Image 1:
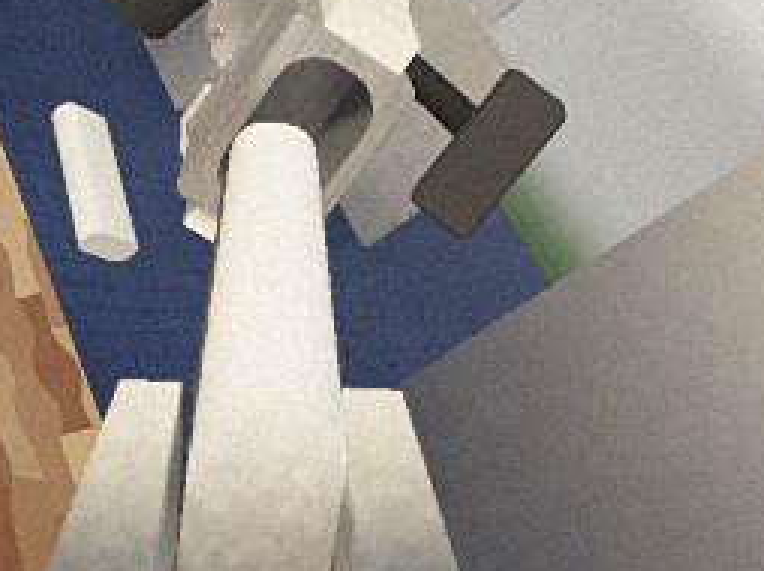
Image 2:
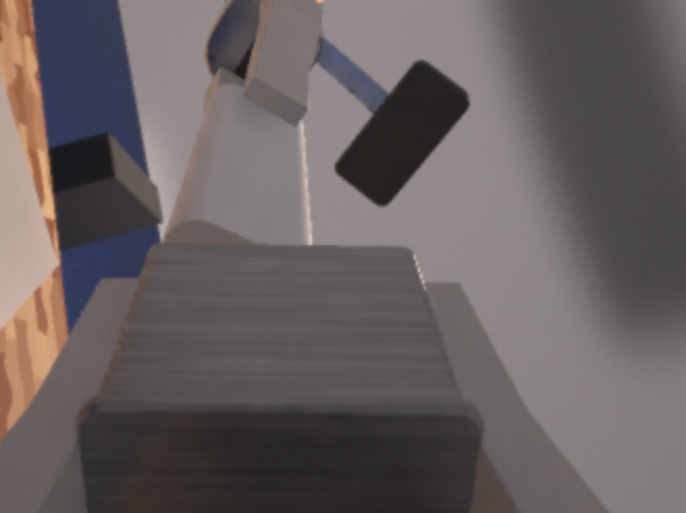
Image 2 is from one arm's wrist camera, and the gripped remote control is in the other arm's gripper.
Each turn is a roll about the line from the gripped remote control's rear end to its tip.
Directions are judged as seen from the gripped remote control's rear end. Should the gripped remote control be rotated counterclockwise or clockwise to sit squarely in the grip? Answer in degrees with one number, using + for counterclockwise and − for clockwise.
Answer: 4

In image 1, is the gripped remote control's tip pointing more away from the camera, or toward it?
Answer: away

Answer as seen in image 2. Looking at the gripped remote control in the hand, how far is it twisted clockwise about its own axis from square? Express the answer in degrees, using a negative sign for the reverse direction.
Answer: -4

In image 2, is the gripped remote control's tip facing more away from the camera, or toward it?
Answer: toward
